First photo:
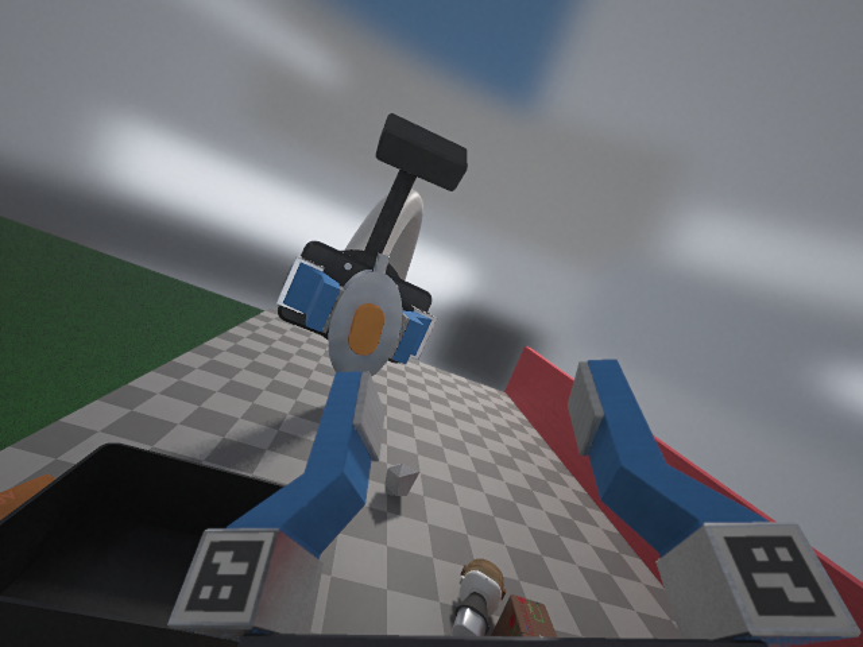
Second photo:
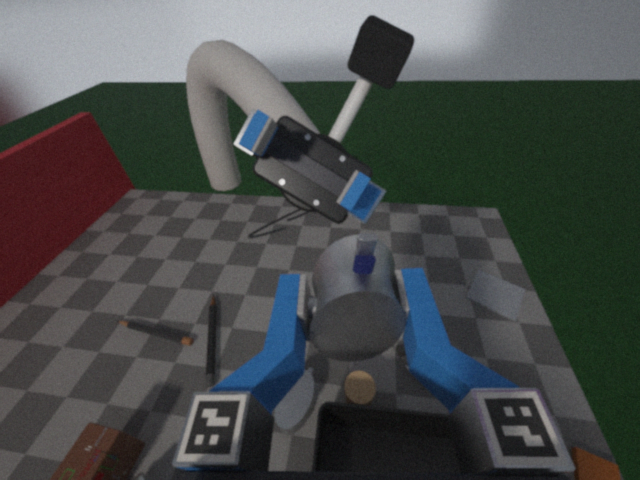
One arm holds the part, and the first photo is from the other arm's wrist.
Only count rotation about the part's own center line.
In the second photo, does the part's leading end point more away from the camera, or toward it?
Away
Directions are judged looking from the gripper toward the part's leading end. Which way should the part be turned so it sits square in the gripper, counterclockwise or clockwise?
Counterclockwise
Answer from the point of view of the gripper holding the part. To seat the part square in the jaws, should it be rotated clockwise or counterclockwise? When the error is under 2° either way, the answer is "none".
Counterclockwise
